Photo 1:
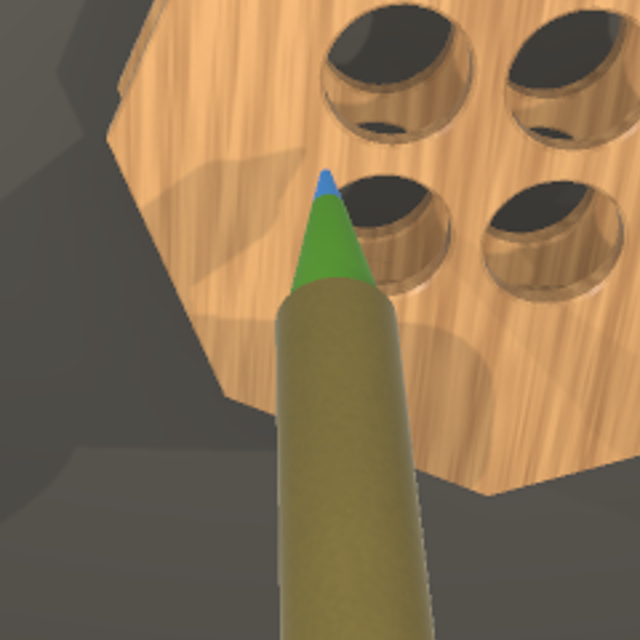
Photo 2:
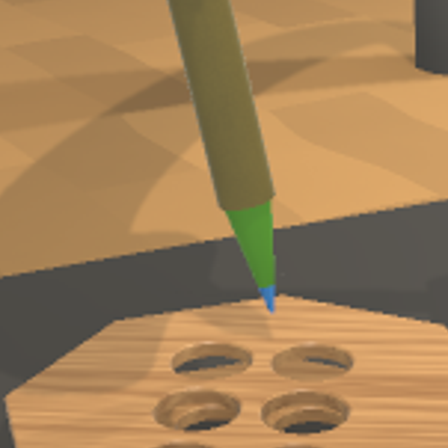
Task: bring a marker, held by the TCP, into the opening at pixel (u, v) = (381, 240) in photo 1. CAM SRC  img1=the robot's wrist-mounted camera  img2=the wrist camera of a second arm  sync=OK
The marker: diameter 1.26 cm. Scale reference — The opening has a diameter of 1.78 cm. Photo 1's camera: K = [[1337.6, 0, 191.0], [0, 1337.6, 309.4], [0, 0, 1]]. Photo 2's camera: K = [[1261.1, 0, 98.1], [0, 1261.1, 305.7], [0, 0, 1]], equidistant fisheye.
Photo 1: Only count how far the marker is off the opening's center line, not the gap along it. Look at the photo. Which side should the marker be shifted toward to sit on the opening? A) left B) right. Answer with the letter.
B

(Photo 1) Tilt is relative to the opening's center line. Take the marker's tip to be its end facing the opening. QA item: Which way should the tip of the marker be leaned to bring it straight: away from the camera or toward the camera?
The tip should be leaned 10° away from the camera.

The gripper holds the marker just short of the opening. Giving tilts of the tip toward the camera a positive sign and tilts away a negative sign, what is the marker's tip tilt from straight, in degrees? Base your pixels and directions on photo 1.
+10°

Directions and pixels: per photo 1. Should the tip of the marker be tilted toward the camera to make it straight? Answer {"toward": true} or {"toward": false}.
{"toward": false}

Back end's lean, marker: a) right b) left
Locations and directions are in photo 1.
b

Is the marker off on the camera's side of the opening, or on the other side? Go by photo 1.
the camera's side

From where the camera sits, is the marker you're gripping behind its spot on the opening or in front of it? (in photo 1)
In front
